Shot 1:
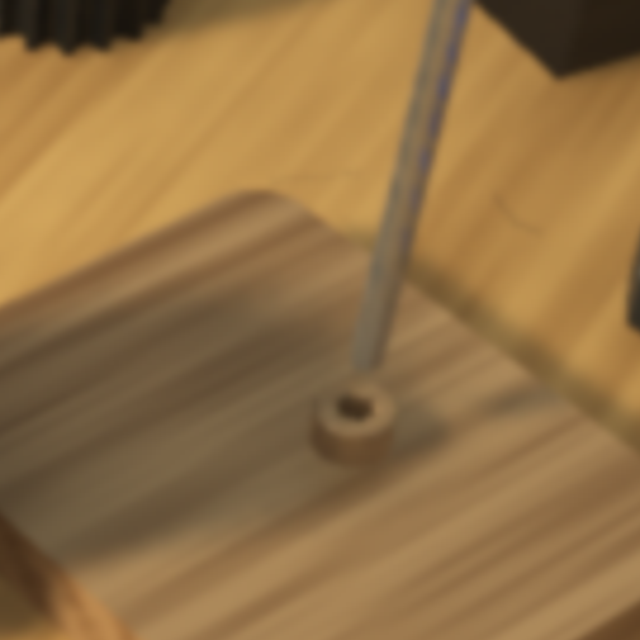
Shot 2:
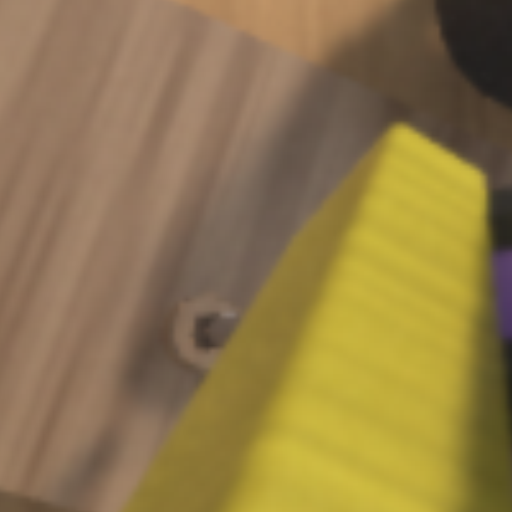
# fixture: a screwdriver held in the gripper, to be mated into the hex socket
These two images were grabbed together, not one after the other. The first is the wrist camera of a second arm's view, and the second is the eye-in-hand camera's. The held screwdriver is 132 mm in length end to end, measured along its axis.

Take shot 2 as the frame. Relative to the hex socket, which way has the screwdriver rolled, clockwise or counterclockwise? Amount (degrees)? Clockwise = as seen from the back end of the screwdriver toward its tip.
Unclear from this view: probably between 22 degrees clockwise and 15 degrees counterclockwise. I'd look again from closer, or from another side.

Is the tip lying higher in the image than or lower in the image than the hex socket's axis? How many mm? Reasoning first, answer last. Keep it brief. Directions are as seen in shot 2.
Tip at (222, 330), hex socket at (209, 332)
Gap along the axis ≈ 6.4 mm
Pushed straight in, it lands at (208, 332)
Its miss has a component of 0.2 px toward the top of the picture
Scale that way ≈ 7.86 px/mm
Offset = 0.2 / 7.86 = 0.0 mm
Final answer: 0.0 mm

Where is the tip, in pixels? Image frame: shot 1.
(365, 363)

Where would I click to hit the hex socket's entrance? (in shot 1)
(356, 406)

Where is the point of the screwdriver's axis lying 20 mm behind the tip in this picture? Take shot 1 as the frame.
(401, 213)

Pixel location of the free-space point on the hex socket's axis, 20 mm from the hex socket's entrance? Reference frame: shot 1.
(384, 265)

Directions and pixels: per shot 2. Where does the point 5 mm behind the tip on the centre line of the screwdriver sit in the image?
(232, 331)

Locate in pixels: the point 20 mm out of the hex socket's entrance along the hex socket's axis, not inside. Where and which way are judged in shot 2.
(254, 325)

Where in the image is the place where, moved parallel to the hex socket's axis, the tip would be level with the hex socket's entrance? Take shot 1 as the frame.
(356, 406)

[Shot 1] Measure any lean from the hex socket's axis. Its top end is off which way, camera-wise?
Away from the camera.

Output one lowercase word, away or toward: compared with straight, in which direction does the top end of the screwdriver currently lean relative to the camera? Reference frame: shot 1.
away
